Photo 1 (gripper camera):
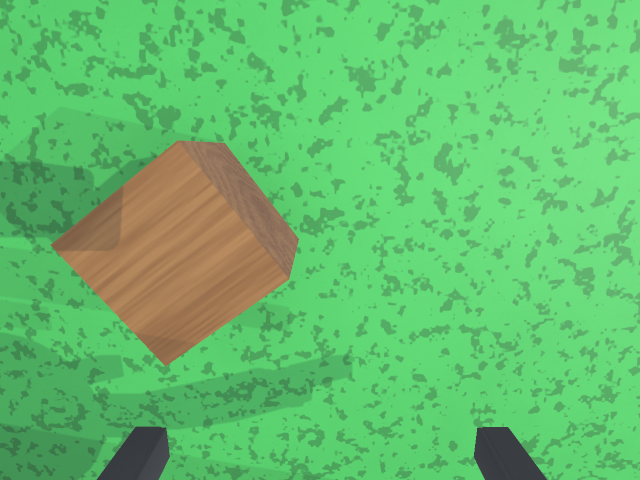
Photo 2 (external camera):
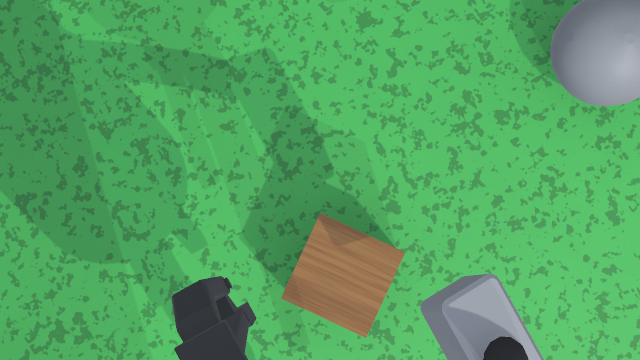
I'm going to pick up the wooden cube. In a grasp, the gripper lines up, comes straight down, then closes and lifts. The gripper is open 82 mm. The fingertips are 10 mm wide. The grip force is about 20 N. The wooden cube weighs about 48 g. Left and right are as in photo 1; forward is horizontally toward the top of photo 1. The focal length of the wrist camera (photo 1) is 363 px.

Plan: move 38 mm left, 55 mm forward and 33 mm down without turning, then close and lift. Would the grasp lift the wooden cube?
Yes
